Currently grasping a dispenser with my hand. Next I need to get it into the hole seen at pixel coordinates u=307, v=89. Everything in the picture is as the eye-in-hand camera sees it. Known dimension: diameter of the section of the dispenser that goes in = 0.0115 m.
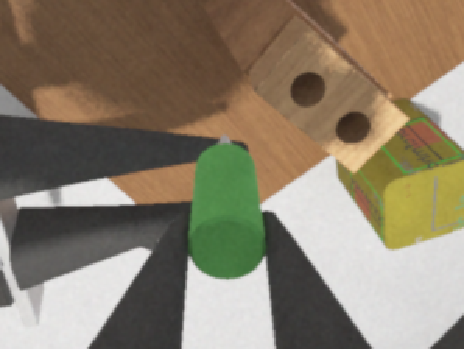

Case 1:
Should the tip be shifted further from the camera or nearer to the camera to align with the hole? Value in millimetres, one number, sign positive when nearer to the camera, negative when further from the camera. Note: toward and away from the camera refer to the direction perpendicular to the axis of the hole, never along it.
5
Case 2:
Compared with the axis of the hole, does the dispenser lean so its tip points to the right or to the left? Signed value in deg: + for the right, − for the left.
1
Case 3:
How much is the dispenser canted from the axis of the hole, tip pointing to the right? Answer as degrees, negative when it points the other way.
1
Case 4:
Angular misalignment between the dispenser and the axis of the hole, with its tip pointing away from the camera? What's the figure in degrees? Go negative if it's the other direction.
-1
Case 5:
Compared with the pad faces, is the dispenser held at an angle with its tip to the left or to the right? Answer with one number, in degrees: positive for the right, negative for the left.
0
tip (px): (224,137)
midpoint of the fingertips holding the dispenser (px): (226,219)
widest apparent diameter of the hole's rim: 37 px
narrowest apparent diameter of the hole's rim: 34 px
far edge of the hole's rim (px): (311,106)
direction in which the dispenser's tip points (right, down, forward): [0.02, -0.50, 0.86]
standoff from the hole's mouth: 8 mm
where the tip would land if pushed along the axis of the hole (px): (224,129)
